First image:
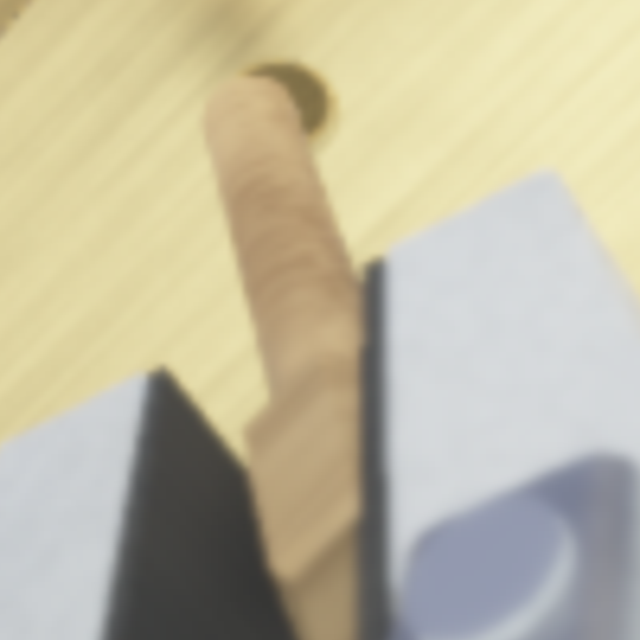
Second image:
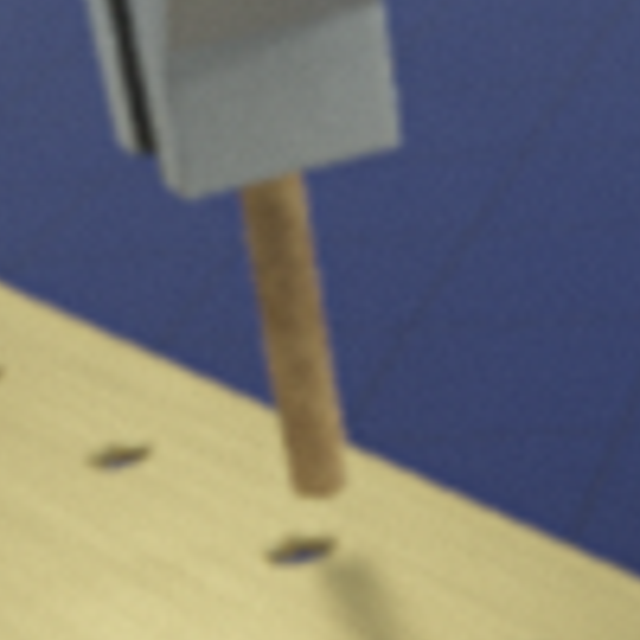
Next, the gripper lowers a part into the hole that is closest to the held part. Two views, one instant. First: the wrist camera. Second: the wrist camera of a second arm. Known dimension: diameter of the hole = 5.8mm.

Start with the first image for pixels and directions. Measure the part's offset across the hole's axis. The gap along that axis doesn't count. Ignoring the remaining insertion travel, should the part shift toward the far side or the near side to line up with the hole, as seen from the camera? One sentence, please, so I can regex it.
It should shift toward the far side.
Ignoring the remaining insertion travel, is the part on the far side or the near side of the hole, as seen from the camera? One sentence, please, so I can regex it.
It is on the near side.
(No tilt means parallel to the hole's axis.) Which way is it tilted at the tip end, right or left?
left
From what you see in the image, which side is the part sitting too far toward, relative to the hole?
The left
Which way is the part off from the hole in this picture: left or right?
left
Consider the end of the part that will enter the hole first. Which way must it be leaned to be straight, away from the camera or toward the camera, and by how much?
Toward the camera, 4°
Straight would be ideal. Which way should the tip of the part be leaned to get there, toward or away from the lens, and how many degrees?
Toward the lens, 4°
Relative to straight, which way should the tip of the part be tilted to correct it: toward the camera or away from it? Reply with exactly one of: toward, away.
toward
